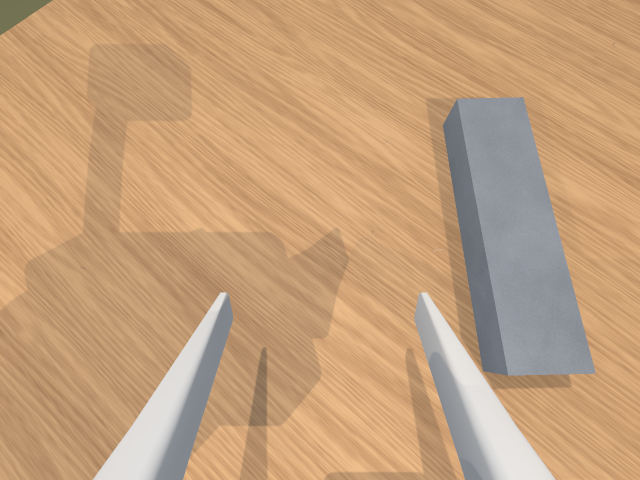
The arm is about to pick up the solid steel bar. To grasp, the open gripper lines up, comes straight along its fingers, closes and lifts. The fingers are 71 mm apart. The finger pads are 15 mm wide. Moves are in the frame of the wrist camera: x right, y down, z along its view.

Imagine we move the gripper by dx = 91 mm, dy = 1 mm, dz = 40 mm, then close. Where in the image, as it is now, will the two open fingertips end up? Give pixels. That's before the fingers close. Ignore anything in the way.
(431, 291) and (572, 291)

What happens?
It swings in the fingers, since they grip too far from its center of mass.

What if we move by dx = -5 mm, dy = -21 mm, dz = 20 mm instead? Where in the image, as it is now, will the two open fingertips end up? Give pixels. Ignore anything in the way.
(232, 248) and (391, 247)

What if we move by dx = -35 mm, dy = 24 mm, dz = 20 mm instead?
(163, 349) and (323, 349)

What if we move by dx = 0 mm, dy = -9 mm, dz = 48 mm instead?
(255, 268) and (389, 268)

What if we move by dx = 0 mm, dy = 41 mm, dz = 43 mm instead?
(253, 367) and (391, 368)
